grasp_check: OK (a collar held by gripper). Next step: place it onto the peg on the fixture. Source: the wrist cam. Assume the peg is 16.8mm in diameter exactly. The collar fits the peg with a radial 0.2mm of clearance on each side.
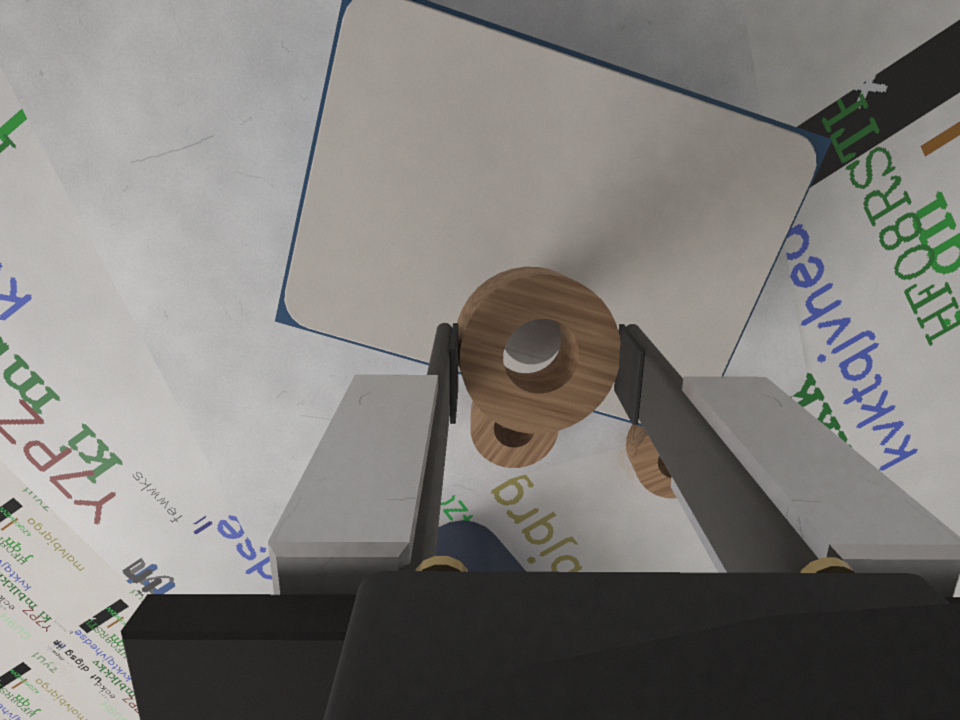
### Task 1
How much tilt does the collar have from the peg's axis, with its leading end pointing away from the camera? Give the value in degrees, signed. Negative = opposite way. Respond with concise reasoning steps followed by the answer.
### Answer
If it were straight, the collar would be seen about 18° from end-on
It's seen about 16° from end-on
Its tail end leans 18 - 16 = 2° closer to the camera, so its leading end points farther from the camera
Final answer: 2

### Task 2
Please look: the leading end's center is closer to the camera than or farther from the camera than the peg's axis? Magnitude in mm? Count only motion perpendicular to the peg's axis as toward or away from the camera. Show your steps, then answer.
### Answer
Leading end at (527, 339), peg at (532, 335)
Gap along the axis ≈ 12.1 mm
Pushed straight on, it lands at (524, 326)
Its miss has a component of 10.5 px closer to the camera
Scale that way ≈ 3.57 px/mm
Offset = 10.5 / 3.57 = 2.9 mm
Final answer: 2.9 mm closer

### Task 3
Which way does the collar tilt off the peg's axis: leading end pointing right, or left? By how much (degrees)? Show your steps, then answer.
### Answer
Leading end at (527, 339)
10 mm back along its center line: (534, 349)
If it were straight, that would be at (530, 352)
The difference has a component of 5.2 px right
At about 4.27 px/mm, that's 5.2 / 4.27 = 1.2 mm
Its tail end leans asin(1.2 / 10) = 7° that way, so its leading end points left
Final answer: 7° left

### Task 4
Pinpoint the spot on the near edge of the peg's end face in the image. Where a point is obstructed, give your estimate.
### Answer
(524, 305)

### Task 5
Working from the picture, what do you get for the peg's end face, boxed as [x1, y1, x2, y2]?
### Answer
[501, 304, 563, 364]

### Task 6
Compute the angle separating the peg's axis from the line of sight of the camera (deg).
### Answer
17

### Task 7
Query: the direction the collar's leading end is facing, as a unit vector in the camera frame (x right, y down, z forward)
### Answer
[-0.11, -0.24, 0.96]

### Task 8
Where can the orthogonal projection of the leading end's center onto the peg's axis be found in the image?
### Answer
(536, 349)

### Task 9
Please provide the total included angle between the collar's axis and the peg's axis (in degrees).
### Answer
8
